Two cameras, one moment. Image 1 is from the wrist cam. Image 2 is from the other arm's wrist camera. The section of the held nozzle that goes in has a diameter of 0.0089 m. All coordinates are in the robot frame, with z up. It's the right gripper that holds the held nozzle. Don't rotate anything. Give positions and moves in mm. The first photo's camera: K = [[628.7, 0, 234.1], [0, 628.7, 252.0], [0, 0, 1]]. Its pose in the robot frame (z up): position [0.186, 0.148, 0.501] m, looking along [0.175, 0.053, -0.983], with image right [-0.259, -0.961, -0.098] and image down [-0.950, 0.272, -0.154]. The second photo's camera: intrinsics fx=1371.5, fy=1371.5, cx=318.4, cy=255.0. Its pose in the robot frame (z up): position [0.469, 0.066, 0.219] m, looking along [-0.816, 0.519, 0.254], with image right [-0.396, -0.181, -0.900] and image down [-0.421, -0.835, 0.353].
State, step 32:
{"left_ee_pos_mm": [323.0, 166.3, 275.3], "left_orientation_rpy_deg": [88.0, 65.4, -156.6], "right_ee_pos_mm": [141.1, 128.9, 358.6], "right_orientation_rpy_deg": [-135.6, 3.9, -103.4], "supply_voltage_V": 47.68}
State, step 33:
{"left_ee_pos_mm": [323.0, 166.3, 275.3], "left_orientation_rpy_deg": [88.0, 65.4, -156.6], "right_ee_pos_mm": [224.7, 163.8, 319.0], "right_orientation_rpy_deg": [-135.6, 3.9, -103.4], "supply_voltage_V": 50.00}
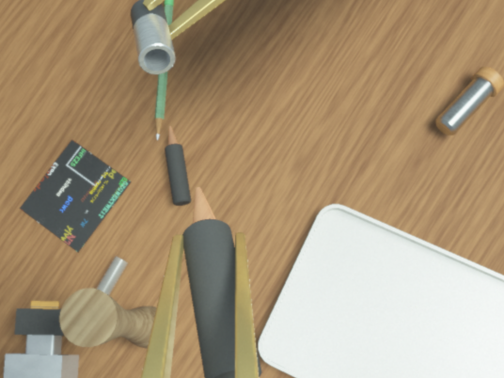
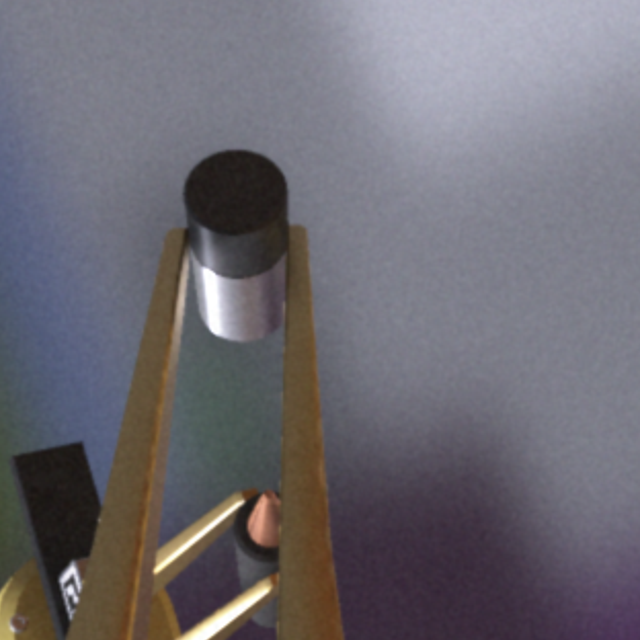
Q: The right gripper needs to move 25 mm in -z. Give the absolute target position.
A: [224.7, 163.8, 294.0]
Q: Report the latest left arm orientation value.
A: [88.0, 65.4, -156.6]
